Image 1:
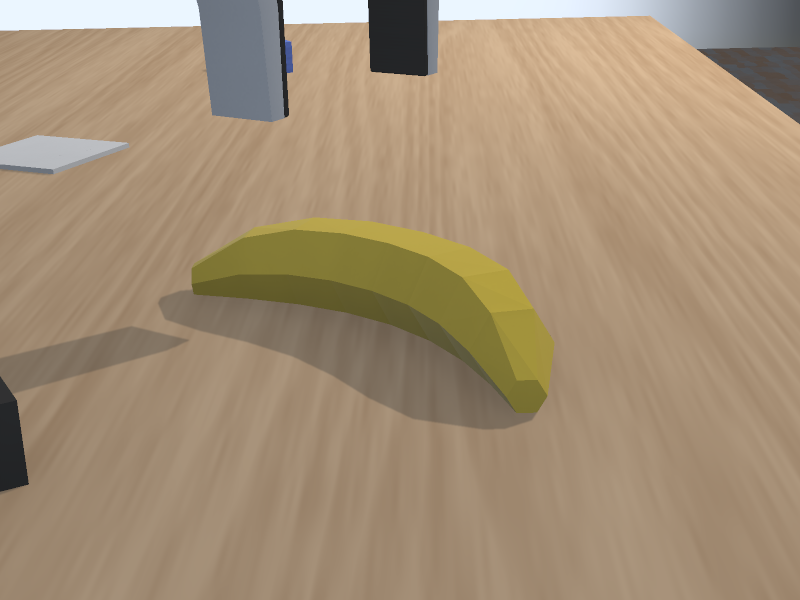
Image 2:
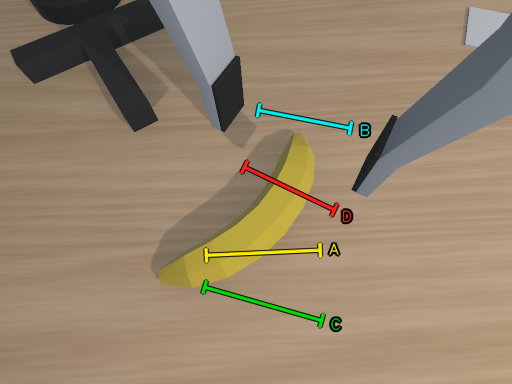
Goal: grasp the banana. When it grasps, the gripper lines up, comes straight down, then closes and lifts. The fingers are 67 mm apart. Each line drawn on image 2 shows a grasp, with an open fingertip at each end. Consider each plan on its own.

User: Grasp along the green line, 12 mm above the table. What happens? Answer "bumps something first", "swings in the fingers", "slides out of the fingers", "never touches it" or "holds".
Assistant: bumps something first

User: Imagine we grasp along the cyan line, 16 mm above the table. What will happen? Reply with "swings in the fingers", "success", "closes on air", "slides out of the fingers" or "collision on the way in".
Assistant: closes on air

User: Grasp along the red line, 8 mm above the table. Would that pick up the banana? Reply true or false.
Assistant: true
